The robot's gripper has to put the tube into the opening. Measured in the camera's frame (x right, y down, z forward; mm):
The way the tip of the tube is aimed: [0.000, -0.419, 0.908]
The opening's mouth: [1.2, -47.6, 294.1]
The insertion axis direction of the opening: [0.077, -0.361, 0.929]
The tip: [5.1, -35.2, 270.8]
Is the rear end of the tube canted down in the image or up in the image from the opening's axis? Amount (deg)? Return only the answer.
3.5° down

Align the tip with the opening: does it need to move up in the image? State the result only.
yes

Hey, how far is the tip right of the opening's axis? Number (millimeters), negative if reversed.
6

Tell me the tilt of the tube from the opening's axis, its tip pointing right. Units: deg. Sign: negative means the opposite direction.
-4.4
